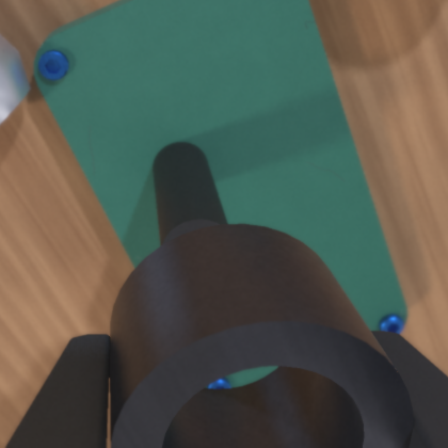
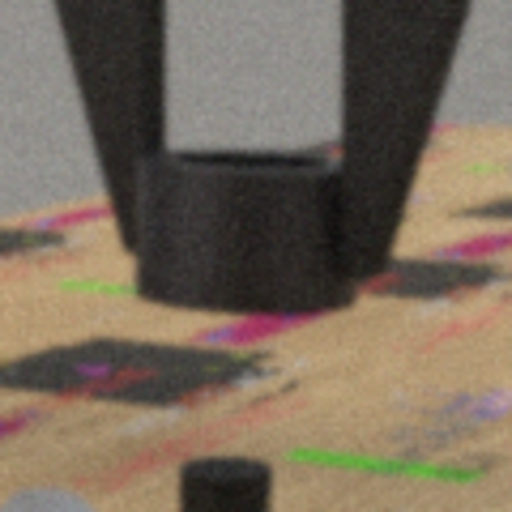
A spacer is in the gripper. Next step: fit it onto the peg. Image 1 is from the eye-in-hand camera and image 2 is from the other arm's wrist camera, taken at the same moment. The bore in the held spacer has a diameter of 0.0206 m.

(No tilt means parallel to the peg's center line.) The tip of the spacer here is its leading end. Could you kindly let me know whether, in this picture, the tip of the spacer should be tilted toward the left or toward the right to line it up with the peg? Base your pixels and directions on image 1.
The tip should be tilted toward the right.
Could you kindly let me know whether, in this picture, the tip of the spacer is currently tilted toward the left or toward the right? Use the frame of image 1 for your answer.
The tip is tilted toward the left.
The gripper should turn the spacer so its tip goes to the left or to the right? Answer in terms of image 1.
So the tip goes to the right.
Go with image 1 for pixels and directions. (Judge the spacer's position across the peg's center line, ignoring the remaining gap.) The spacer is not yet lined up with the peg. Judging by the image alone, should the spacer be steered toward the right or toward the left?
Toward the left
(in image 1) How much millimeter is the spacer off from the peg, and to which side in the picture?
1.6 mm to the right
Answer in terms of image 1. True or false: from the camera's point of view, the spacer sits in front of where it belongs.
True
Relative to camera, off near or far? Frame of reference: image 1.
Near
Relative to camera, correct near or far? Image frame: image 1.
Far
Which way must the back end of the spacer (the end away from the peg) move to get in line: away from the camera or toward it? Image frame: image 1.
Away from the camera
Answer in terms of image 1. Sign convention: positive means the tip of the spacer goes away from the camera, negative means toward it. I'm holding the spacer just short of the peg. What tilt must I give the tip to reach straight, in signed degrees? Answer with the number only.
-2
